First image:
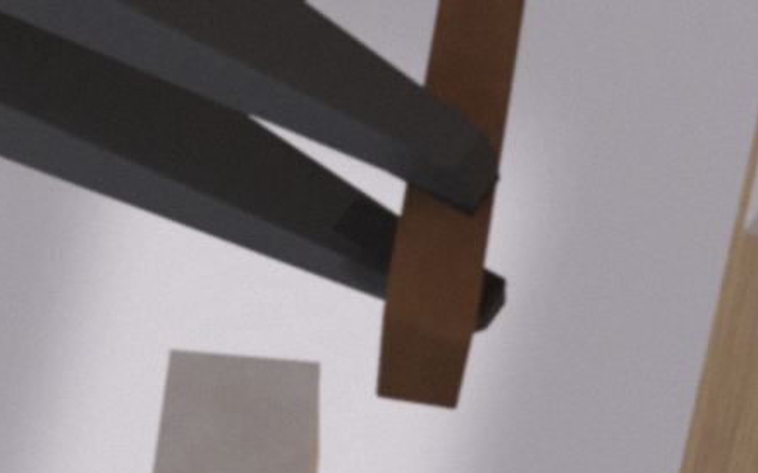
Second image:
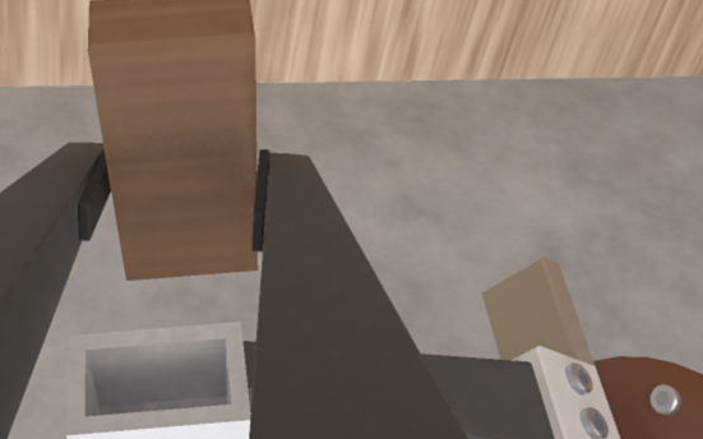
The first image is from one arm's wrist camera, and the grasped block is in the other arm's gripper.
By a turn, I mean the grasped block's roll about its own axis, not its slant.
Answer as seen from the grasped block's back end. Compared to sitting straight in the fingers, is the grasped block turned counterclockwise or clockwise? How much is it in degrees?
8.8° counterclockwise
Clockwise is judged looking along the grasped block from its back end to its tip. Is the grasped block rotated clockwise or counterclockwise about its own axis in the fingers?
Counterclockwise
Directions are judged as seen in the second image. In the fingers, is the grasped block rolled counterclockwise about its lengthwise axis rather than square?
Yes
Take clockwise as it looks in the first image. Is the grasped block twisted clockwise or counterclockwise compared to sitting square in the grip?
Clockwise
